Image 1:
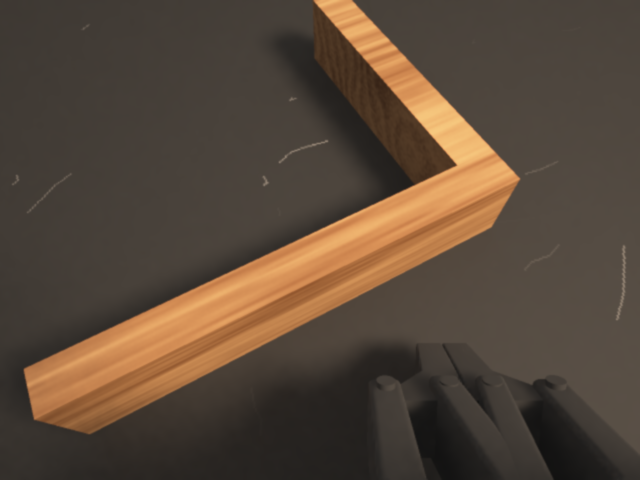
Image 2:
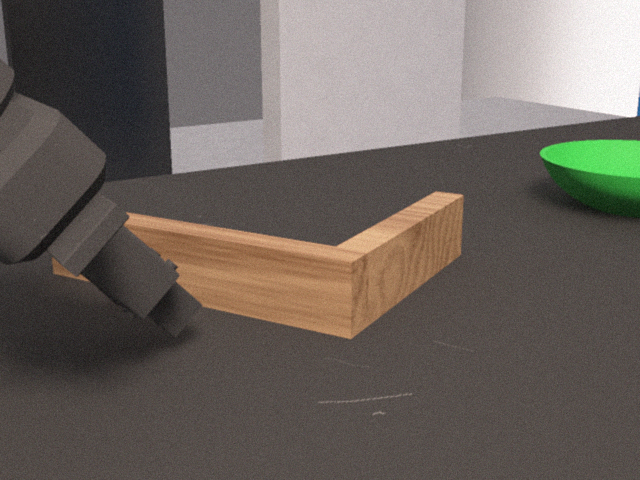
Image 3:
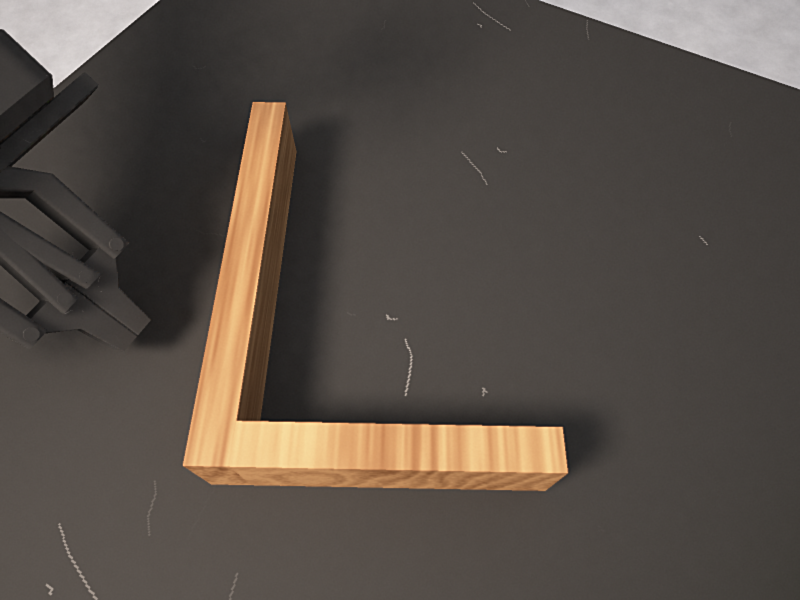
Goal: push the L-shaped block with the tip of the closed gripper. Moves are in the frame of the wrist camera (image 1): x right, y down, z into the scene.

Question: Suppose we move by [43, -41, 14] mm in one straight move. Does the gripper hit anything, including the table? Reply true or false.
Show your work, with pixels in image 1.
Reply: Path of the gripper's tip: [440, 366] to [560, 230]
Height above the table: 12 mm to 20 mm
Nothing is in the way.
Answer: false

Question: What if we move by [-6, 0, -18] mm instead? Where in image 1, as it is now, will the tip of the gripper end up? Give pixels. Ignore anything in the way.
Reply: [434, 386]
